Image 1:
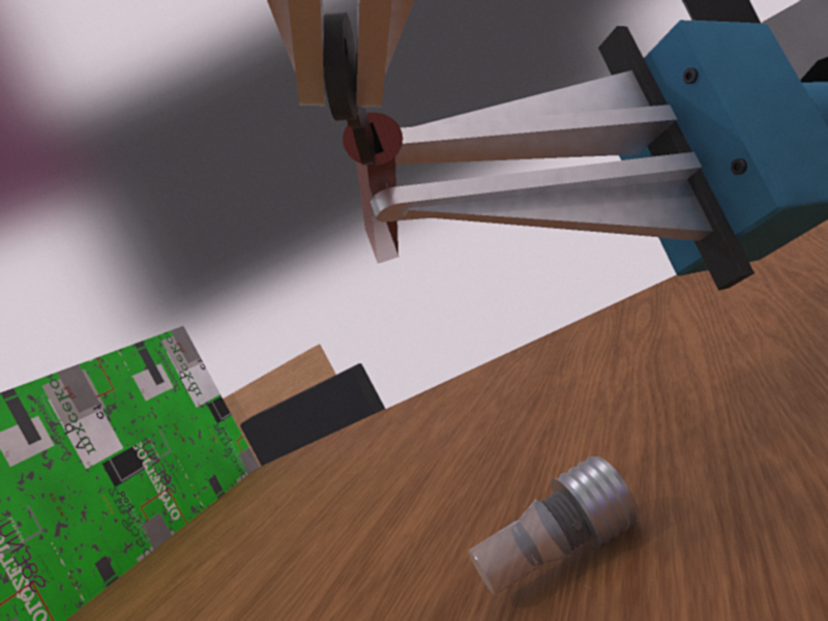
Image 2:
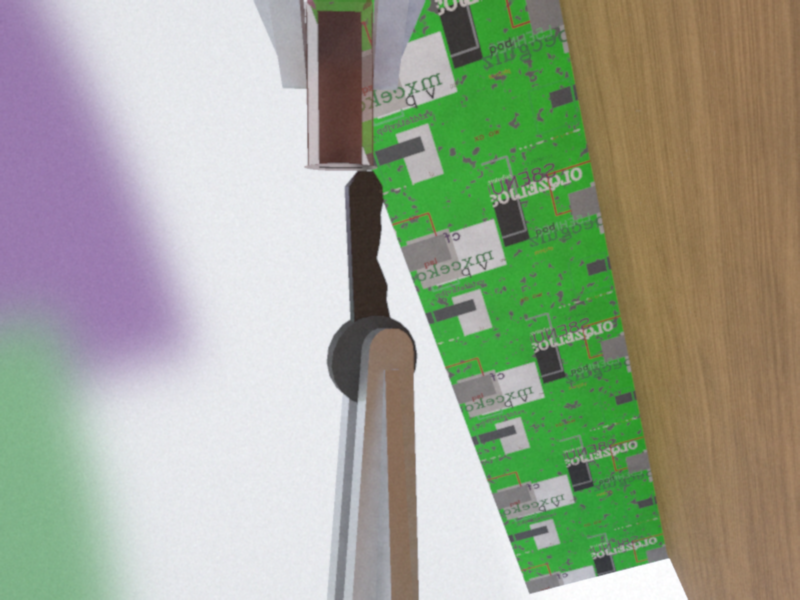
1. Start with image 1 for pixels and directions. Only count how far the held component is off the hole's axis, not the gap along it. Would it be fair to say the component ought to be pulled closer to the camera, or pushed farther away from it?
pushed
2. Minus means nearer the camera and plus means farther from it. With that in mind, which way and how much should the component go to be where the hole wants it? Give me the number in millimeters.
+5.2 mm
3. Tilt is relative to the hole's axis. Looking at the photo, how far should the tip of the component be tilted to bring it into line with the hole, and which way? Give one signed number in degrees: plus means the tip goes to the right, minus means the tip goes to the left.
-5°
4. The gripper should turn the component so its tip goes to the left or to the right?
So the tip goes to the left.
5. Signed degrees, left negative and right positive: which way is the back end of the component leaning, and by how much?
-5°
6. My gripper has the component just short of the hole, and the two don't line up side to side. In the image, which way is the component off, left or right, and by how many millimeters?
Left, 1.2 mm
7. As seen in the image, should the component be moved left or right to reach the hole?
Right
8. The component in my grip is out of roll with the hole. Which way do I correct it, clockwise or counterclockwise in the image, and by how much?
Counterclockwise, by 17°.
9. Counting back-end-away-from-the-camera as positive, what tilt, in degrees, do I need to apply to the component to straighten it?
3 degrees
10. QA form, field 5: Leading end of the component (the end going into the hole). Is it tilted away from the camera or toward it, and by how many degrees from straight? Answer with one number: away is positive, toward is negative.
3°
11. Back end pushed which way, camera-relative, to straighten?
Away from the camera.
